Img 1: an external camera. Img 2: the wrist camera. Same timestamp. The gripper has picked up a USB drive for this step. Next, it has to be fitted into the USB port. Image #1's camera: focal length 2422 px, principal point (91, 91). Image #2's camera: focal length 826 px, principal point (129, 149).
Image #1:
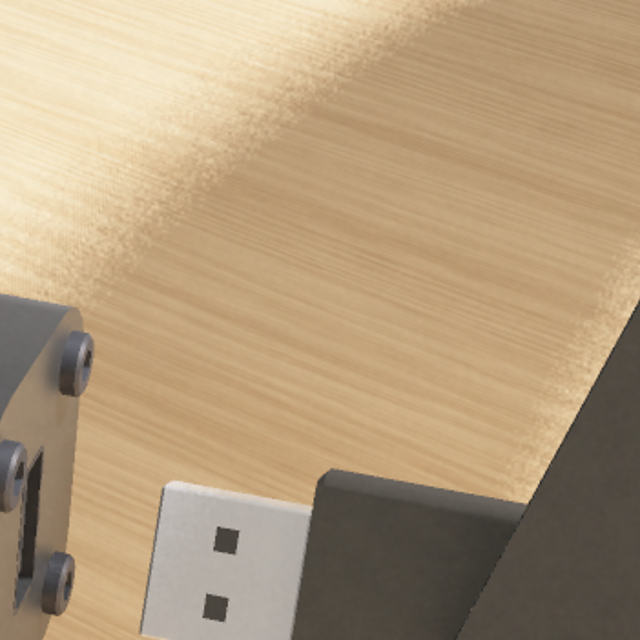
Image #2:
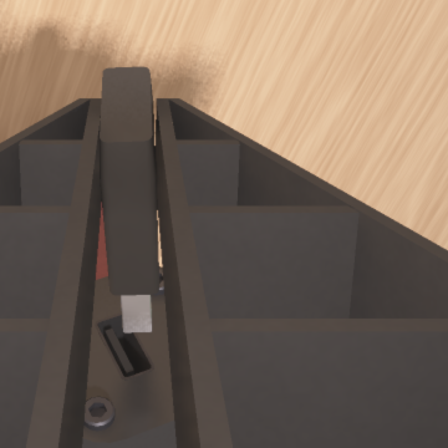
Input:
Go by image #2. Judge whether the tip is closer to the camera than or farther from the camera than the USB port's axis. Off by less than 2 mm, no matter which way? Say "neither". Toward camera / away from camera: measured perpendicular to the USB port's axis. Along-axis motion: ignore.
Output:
neither

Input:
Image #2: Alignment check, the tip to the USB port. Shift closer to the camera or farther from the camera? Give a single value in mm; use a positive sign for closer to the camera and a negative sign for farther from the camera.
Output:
0

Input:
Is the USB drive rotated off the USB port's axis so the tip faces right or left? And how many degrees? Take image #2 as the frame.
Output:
2° right

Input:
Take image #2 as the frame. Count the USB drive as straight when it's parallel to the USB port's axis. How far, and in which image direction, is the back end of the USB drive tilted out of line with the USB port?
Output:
2° to the left

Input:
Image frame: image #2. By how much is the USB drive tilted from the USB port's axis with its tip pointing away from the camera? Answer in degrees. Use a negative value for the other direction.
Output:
1

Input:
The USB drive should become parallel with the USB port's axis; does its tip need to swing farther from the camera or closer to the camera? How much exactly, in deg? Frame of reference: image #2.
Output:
1° closer
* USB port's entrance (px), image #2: (123, 345)

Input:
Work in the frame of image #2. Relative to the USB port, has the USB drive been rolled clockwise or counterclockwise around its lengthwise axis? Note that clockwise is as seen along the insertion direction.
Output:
clockwise
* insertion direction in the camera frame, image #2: [0.02, 0.78, 0.62]
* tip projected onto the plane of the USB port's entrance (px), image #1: (22, 529)
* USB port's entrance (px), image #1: (28, 530)
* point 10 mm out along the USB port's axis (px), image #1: (147, 555)
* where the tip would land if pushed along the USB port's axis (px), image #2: (138, 346)
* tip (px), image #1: (154, 557)
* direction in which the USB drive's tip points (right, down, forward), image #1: [-0.97, -0.15, 0.19]
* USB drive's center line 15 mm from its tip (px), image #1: (341, 593)
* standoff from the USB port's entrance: 11 mm
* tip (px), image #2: (137, 303)

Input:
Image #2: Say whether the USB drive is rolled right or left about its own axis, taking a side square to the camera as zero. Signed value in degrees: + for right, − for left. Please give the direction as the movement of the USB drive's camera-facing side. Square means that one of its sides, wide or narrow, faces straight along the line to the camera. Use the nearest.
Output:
-2
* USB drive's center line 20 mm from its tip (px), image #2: (132, 213)
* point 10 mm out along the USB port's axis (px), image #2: (122, 305)
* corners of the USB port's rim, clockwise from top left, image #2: (96, 323), (123, 314), (152, 368), (124, 378)
